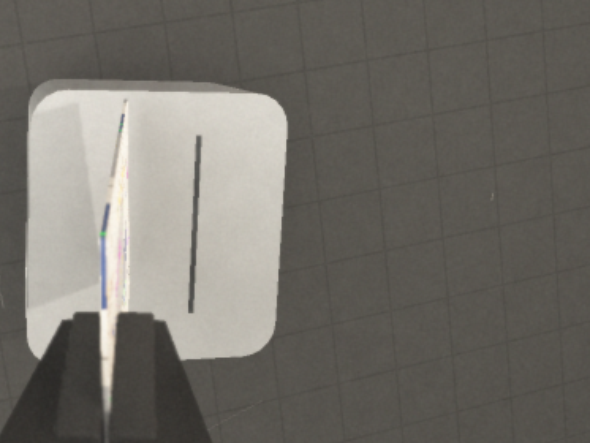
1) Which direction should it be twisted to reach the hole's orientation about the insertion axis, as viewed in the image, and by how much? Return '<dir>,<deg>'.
clockwise,3.0
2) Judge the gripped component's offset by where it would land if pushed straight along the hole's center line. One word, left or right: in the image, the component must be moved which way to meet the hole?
right
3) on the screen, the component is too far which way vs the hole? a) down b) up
b
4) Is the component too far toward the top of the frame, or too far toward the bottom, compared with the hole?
Too far toward the top
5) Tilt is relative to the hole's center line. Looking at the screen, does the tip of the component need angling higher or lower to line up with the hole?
Lower
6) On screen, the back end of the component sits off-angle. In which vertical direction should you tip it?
Up
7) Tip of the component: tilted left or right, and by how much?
Right by 11.6°
